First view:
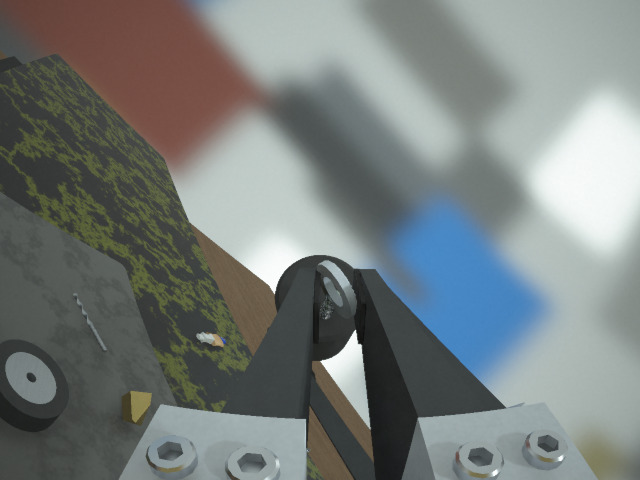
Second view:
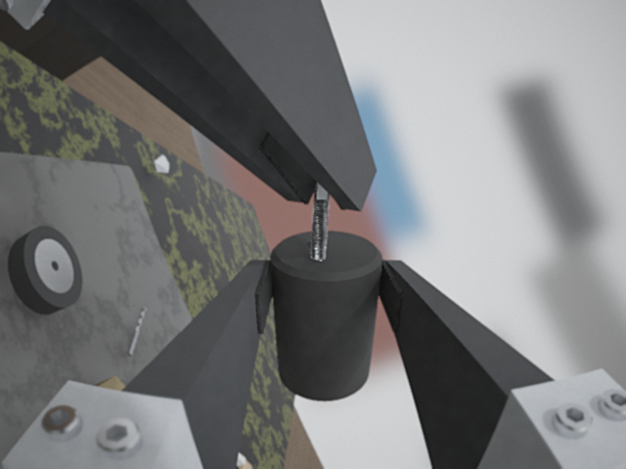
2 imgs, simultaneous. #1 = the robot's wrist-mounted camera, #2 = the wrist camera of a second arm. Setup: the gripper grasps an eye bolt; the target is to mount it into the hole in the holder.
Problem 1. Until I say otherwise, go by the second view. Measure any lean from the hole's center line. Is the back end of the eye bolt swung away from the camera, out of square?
No
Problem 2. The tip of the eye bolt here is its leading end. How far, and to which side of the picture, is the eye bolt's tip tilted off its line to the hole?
2.7° to the left
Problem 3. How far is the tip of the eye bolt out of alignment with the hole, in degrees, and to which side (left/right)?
2.7 degrees, left
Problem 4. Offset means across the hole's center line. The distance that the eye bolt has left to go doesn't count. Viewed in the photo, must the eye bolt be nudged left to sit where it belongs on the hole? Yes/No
Yes
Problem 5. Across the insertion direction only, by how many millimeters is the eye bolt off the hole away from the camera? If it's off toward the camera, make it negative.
-11.5 mm
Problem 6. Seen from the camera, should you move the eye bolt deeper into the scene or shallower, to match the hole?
Deeper
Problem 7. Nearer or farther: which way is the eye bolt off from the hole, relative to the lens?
Nearer
